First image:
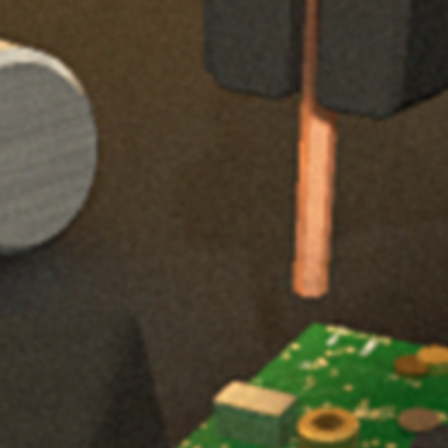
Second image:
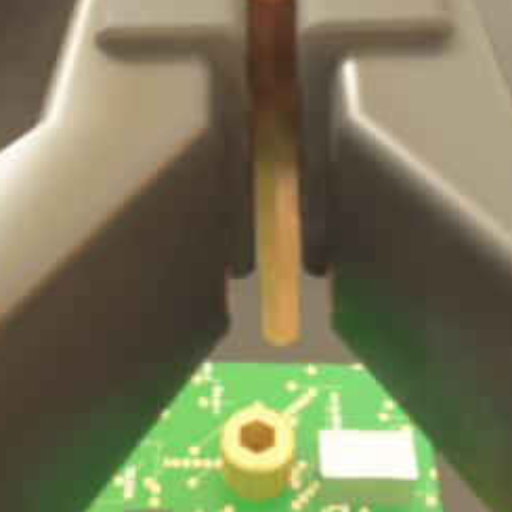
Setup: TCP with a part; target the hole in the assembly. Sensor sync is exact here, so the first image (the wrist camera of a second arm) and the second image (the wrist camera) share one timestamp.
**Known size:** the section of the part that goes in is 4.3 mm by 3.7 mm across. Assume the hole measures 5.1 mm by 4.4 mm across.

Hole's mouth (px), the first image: (327, 422)
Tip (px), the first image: (310, 292)
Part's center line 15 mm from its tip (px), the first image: (316, 179)
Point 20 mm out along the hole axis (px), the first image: (323, 291)
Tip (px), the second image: (280, 330)
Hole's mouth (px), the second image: (257, 436)
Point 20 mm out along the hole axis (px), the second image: (259, 322)
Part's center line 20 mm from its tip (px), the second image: (277, 206)
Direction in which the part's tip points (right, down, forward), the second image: [0.06, 0.74, 0.66]
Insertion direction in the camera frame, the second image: [0.01, 0.81, 0.59]
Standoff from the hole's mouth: 19.3 mm
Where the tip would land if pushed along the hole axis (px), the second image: (276, 440)
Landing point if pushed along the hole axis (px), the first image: (315, 417)
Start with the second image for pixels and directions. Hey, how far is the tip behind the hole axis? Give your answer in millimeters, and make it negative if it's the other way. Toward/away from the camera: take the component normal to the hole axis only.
-0.4
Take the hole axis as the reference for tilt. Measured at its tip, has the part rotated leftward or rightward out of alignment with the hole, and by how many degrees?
Rightward, 2°
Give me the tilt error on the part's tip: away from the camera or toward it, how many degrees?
Away from the camera, 6°
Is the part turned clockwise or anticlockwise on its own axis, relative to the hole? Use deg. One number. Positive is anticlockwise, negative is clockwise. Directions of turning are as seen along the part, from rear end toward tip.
0
